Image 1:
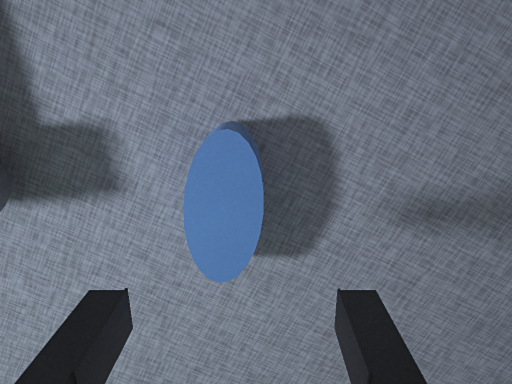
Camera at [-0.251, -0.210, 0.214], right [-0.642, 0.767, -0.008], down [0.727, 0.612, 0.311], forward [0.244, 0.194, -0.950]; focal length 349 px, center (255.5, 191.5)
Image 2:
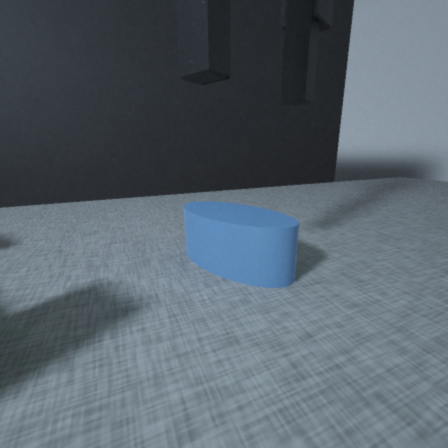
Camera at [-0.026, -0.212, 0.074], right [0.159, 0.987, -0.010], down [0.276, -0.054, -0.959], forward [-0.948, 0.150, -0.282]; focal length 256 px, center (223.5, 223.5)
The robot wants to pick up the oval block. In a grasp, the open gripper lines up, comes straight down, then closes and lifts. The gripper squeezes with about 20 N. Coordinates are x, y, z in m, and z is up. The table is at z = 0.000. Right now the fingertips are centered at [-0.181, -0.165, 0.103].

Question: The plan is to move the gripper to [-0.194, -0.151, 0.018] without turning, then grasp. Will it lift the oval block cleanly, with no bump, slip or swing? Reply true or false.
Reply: false

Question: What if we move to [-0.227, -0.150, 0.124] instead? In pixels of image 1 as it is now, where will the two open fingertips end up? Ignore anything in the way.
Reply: [232, 280] and [495, 280]

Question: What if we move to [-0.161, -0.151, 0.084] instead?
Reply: [146, 327] and [316, 327]
